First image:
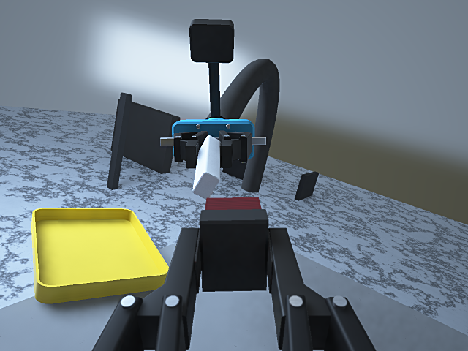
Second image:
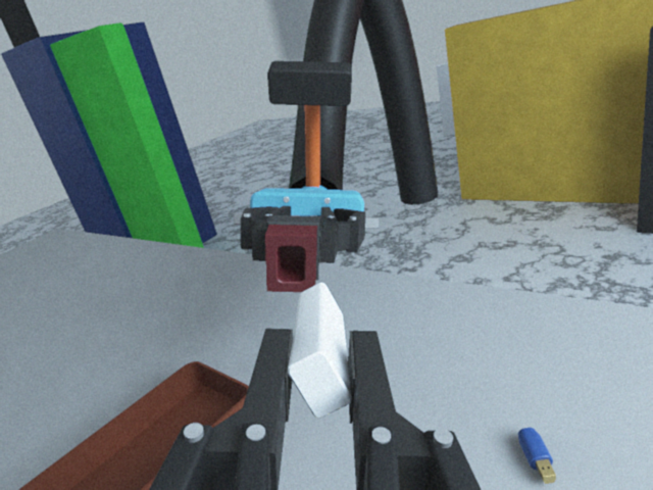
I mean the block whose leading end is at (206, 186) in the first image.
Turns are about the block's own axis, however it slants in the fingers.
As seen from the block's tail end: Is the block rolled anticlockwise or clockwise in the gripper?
Anticlockwise

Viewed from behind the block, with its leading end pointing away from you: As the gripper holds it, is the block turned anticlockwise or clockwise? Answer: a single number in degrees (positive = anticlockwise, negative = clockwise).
30
